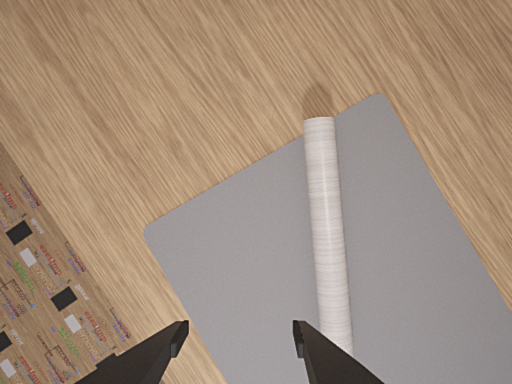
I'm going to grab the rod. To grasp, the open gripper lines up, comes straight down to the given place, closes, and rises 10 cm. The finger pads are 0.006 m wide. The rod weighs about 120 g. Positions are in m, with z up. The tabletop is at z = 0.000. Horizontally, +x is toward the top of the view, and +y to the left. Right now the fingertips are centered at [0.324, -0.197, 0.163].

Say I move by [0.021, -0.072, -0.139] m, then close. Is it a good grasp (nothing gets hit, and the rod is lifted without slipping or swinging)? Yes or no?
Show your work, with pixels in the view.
Open fingertips: [309, 237] and [364, 237]
Their height above the table: 0.024 m
Way in: clear.
The fingers overlap it by 0.004 m from their tips.
They meet a corner or a slope.
That's too steep for friction to hold.
Answer: No

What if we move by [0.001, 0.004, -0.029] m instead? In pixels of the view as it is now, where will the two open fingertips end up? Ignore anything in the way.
[192, 303] and [279, 303]

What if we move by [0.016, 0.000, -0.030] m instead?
[201, 275] and [287, 275]

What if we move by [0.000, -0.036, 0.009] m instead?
[270, 335] and [381, 335]
